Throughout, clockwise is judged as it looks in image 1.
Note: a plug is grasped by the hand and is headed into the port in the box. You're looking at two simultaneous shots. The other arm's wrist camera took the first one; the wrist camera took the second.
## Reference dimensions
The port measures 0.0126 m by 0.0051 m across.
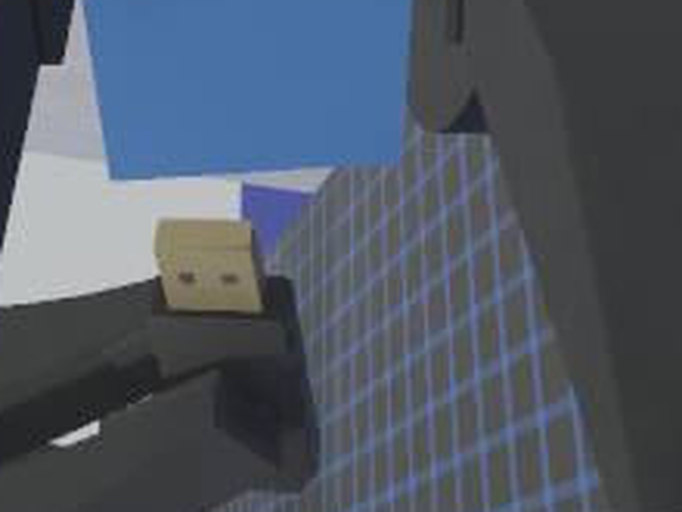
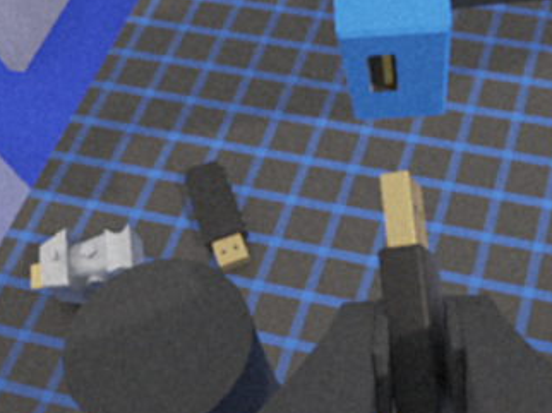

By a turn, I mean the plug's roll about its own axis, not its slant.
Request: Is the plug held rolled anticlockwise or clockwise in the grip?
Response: clockwise
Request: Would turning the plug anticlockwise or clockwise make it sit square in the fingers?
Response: anticlockwise
